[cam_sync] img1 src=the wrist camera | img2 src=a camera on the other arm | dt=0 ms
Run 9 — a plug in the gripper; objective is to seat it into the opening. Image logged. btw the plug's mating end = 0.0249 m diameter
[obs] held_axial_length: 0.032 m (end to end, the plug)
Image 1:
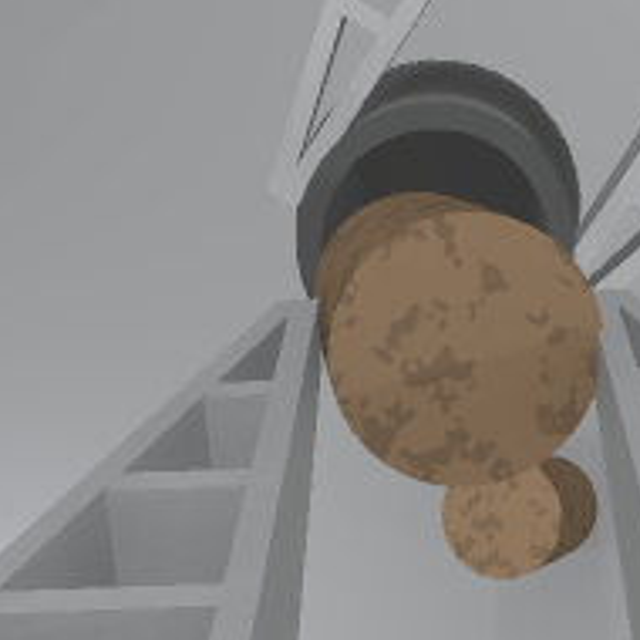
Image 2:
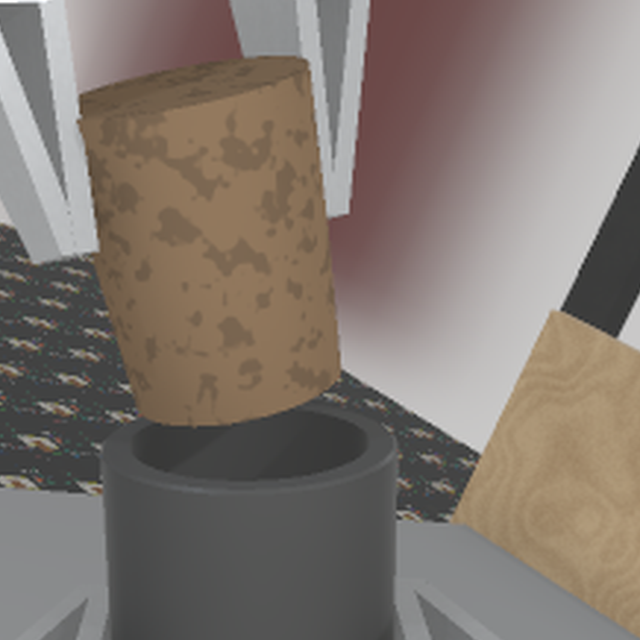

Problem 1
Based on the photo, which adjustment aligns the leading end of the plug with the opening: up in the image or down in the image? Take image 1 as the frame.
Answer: Up

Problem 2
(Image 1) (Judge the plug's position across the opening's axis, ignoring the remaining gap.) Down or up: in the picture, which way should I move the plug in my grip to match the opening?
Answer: up

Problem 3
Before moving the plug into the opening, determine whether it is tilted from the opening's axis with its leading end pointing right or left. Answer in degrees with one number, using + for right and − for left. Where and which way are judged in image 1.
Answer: -10

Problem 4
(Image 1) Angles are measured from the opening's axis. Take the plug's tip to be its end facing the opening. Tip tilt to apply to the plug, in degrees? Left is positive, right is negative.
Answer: -10°

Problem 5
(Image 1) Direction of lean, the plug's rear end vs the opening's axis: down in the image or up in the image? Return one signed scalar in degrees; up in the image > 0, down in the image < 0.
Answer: -2
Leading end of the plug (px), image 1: (415, 293)
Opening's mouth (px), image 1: (435, 242)
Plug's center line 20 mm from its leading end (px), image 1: (446, 326)
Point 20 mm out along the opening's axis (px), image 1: (433, 263)
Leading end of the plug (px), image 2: (238, 385)
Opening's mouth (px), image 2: (249, 441)
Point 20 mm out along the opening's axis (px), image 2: (245, 255)
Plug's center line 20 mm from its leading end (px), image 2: (203, 206)
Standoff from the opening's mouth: 4.7 mm
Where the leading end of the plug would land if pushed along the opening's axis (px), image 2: (239, 426)
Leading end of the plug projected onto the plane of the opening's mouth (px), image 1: (416, 287)

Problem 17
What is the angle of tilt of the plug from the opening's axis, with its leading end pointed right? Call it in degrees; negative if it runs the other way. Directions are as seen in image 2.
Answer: 9

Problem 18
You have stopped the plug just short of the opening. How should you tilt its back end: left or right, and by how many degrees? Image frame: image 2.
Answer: Right, 9°
